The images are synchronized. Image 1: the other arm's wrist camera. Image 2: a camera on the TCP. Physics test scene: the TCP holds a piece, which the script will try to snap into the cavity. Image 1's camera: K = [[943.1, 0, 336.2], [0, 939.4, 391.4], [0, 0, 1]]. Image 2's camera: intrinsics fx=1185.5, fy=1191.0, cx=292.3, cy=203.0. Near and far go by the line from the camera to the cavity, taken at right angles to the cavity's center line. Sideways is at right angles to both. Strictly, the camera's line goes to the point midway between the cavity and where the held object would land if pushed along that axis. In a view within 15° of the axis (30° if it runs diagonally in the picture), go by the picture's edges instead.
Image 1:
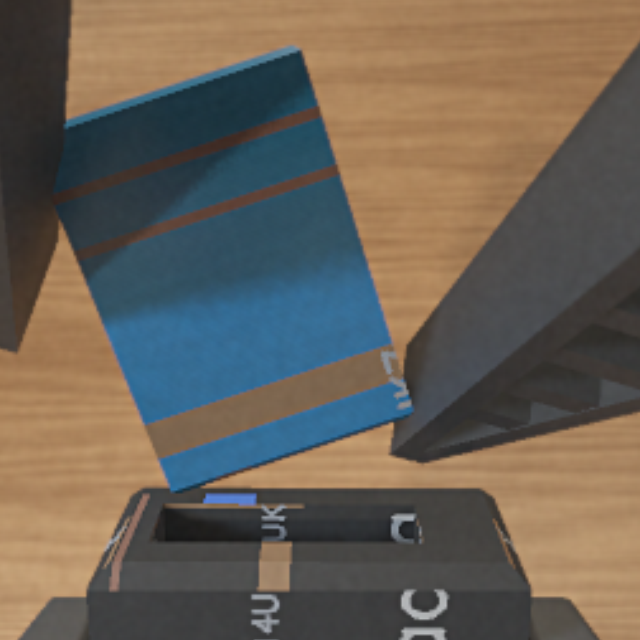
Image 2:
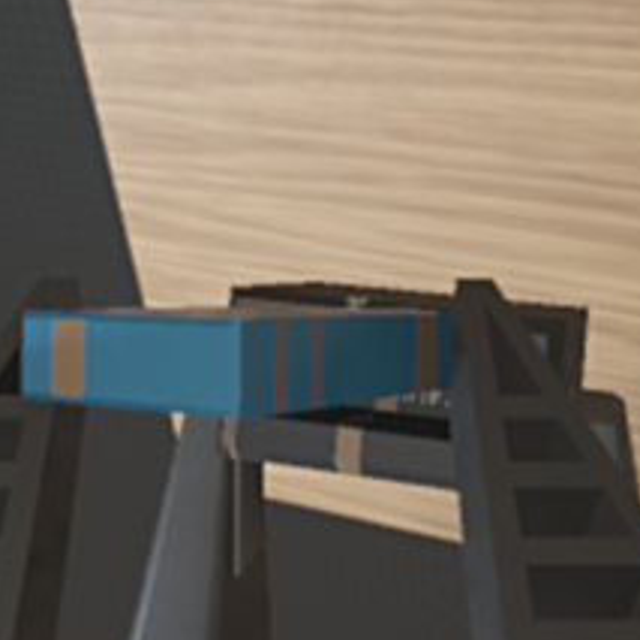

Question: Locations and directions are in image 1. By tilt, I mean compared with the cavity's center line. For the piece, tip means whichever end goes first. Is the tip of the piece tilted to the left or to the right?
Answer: The tip is tilted to the right.

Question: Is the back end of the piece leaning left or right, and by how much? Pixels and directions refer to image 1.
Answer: Left, 18.1°

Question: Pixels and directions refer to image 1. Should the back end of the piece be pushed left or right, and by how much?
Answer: Right, 18.1°

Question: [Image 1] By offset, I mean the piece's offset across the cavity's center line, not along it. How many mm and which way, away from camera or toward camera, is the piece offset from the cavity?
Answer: 6.5 mm away from the camera.

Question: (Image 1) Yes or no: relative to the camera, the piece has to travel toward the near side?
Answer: Yes

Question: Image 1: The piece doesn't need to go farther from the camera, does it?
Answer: No, it doesn't.

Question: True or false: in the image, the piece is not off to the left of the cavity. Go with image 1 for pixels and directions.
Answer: True

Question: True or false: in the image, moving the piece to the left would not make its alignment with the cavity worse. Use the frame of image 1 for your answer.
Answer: True

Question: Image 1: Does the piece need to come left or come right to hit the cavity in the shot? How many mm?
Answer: Left, 0.6 mm

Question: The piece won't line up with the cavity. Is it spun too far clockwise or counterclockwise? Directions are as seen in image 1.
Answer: It's spun 4.8° too far counterclockwise.

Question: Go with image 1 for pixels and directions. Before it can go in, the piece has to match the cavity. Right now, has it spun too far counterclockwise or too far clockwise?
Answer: counterclockwise
